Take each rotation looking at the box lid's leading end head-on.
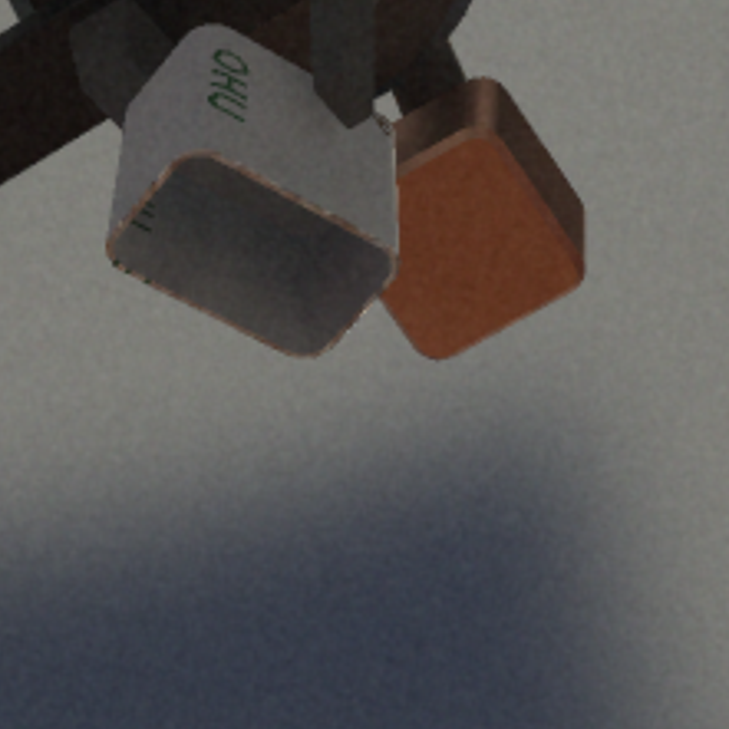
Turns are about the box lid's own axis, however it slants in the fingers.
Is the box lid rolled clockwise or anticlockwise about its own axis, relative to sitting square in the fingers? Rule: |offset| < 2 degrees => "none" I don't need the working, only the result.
anticlockwise
